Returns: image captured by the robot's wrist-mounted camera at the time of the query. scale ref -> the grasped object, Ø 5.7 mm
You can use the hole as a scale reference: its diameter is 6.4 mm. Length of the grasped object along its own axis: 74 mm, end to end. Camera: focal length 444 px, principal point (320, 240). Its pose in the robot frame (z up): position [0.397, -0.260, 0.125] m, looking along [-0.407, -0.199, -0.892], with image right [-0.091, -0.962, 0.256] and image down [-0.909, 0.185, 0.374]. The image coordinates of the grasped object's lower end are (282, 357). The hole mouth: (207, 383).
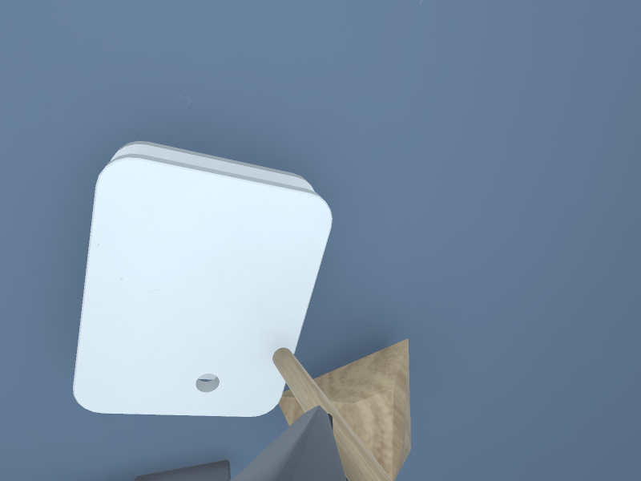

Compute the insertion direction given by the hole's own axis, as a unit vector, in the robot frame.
[0.00, 0.00, -1.00]
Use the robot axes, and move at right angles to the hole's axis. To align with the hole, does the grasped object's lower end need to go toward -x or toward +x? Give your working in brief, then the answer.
Move to the right ≈ -21.3 mm, along [-0.03, -1.00, 0.00]
Move away from the viewer ≈ 5.6 mm, along [-1.00, 0.03, 0.00]
x: -21.3 × -0.03 + 5.6 × -1.0 = -5.0 mm
Final answer: -x
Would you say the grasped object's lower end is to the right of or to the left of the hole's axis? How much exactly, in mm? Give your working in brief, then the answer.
Tip at (282, 357), hole at (207, 383)
Gap along the axis ≈ 3.2 mm
Pushed straight in, it lands at (280, 350)
Its miss has a component of 77.2 px to the right
Scale that way ≈ 3.63 px/mm
Offset = 77.2 / 3.63 = 21.3 mm
Final answer: Right, 21.3 mm
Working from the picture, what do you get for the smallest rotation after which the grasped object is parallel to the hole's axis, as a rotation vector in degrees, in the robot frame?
[-7, -14, 0]
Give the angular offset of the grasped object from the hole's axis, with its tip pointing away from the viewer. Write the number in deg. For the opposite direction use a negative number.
14
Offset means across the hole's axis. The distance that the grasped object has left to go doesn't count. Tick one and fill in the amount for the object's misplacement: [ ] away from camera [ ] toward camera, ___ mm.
Toward camera, 5.6 mm
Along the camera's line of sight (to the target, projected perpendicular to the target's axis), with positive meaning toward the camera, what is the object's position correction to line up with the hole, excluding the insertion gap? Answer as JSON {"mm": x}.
{"mm": -5.6}
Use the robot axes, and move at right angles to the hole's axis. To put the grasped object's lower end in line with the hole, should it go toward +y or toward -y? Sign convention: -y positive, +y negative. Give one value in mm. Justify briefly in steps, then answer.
Move to the right ≈ -21.3 mm, along [-0.03, -1.00, 0.00]
Move away from the viewer ≈ 5.6 mm, along [-1.00, 0.03, 0.00]
y: -21.3 × -1.0 + 5.6 × 0.03 = 21.5 mm
Final answer: -21.5
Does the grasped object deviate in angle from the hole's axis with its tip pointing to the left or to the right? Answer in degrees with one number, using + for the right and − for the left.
-6
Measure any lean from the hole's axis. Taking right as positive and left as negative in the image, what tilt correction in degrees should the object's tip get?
6°
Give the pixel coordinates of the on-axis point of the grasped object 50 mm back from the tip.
(357, 463)
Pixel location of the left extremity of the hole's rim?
(195, 385)
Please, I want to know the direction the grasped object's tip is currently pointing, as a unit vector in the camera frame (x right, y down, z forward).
[-0.34, -0.12, 0.93]
